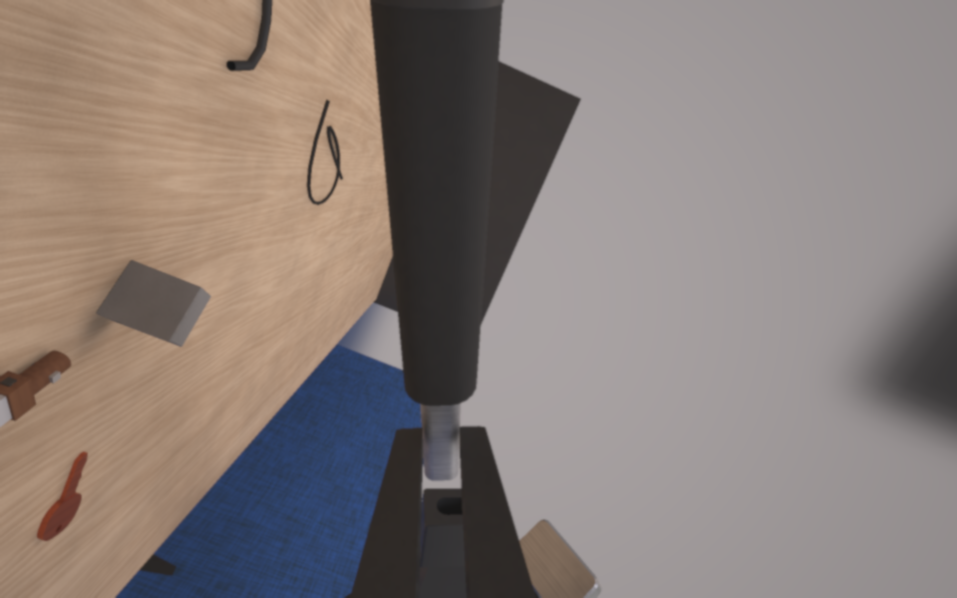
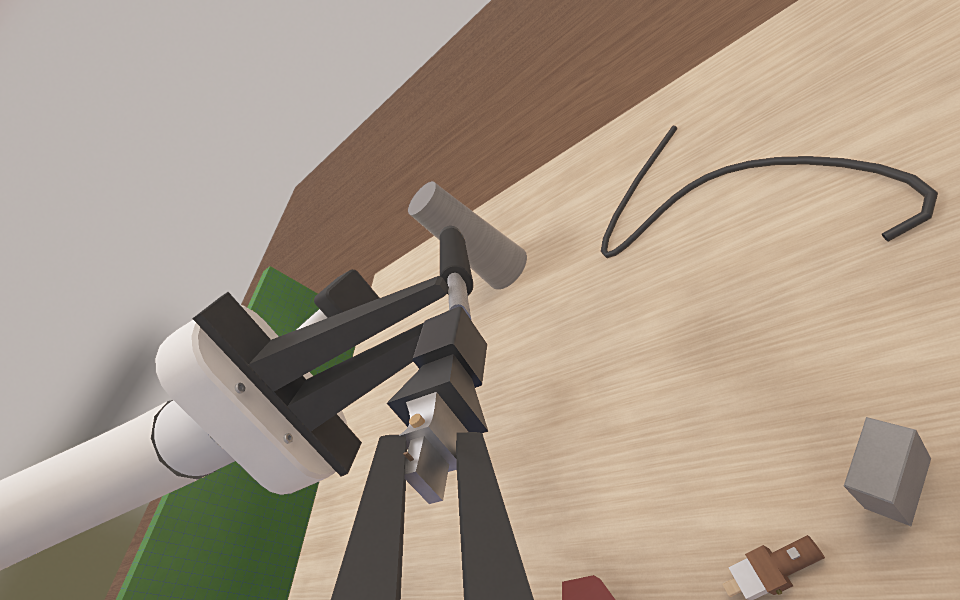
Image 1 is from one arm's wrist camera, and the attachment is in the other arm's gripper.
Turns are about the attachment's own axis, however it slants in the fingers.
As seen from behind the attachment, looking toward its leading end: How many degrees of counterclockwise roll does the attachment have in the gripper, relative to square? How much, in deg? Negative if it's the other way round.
32.3
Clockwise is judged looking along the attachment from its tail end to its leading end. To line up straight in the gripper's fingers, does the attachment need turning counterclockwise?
no
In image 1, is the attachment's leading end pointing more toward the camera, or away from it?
toward
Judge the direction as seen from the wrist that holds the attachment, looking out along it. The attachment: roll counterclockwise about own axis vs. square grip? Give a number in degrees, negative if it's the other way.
32.3
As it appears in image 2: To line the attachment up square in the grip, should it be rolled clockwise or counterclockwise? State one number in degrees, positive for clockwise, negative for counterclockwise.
32.3
